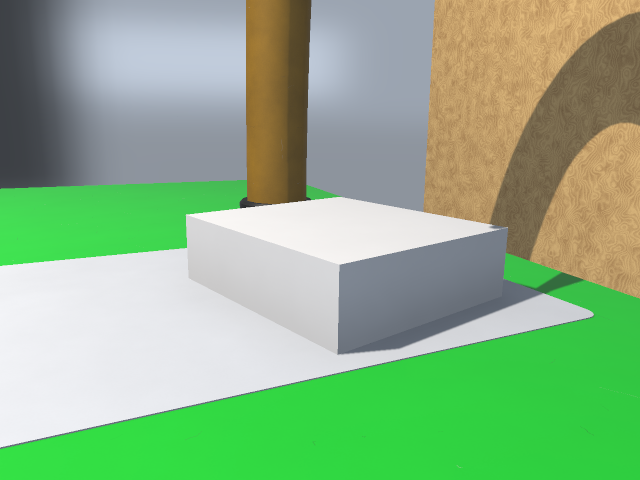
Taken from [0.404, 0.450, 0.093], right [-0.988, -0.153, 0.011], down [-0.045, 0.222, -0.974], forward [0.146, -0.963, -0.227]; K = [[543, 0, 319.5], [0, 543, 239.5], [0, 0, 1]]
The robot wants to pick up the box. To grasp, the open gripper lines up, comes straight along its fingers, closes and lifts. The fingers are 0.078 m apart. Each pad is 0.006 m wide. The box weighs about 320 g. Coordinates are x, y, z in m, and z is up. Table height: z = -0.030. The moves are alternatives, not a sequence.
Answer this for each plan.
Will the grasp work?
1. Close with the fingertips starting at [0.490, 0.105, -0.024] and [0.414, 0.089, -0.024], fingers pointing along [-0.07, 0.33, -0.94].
No
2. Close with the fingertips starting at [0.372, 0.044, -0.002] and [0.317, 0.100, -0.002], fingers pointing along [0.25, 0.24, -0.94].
No
